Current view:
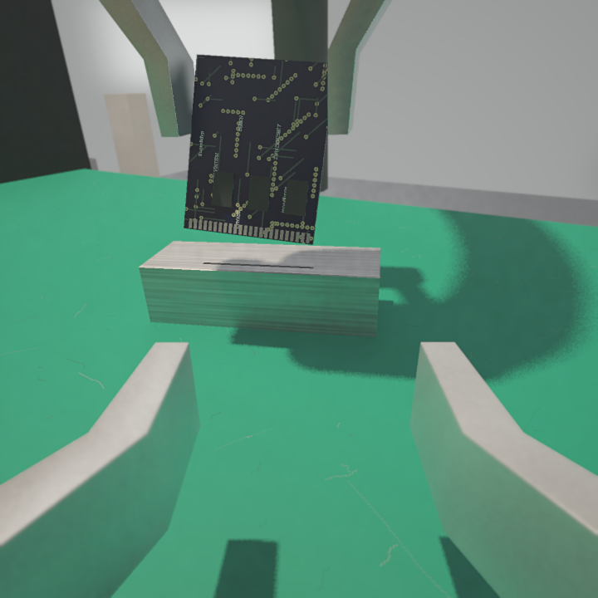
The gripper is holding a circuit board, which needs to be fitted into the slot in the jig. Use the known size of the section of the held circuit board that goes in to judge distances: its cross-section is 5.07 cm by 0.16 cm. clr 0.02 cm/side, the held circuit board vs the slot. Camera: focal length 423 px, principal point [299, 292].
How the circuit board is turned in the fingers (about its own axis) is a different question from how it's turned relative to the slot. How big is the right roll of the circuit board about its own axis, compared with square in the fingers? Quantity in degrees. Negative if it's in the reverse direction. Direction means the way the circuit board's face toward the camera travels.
1
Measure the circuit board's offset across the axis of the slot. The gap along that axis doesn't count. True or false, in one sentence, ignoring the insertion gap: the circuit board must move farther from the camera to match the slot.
True, it must move farther from the camera.
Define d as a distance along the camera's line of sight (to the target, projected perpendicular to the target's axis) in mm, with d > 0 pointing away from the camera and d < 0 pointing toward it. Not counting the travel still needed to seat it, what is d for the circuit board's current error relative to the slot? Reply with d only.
-22.0
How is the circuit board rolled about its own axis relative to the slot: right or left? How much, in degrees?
0°
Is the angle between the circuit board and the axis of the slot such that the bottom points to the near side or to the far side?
near side
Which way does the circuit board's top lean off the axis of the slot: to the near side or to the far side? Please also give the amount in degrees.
far side, 15°
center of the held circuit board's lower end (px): [247, 236]
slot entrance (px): [257, 265]
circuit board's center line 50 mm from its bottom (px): [261, 97]
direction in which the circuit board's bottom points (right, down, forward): [-0.12, 0.98, 0.16]
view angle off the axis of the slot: 68°
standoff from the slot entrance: 21.0 mm
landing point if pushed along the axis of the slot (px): [251, 286]
